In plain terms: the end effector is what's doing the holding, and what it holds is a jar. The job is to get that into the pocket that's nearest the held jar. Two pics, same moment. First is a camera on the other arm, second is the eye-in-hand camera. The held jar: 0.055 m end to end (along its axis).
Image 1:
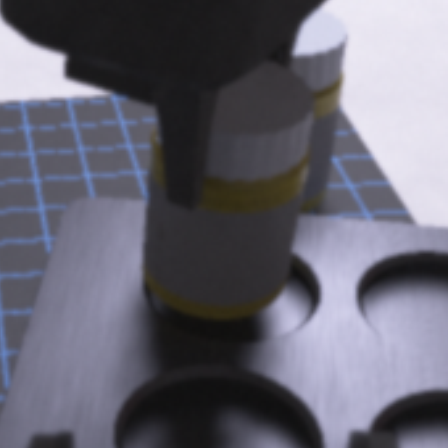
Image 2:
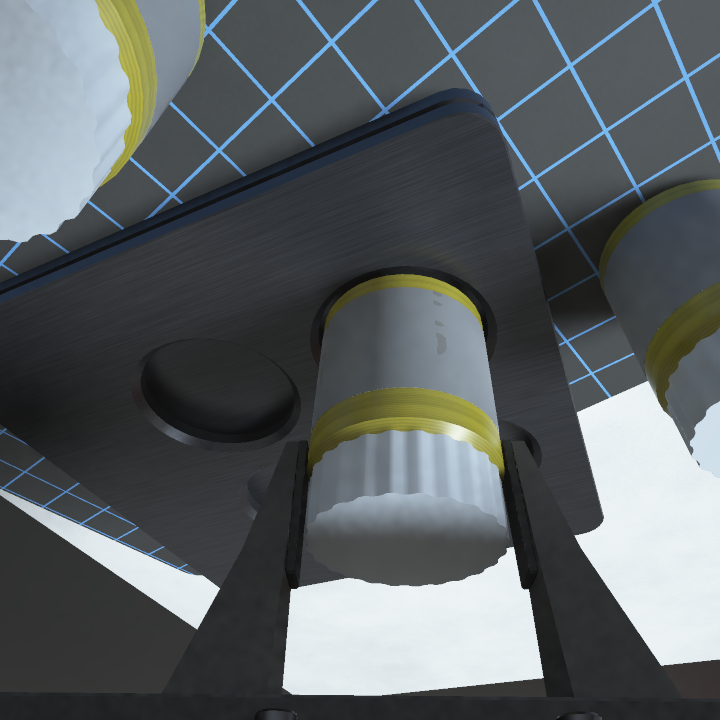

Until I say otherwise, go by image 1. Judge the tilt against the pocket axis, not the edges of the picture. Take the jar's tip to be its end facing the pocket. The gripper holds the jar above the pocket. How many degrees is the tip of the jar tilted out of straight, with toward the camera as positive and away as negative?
-3°

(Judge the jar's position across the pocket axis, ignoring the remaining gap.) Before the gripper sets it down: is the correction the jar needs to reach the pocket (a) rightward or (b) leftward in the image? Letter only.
a

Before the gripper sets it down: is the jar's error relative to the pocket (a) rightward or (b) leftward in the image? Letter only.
b

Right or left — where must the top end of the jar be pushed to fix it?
It must be pushed to the left.

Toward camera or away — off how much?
2 mm away from the camera.

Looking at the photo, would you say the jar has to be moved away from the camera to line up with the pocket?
No

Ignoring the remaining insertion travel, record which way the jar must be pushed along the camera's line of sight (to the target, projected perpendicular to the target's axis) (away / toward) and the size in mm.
Toward, 2 mm
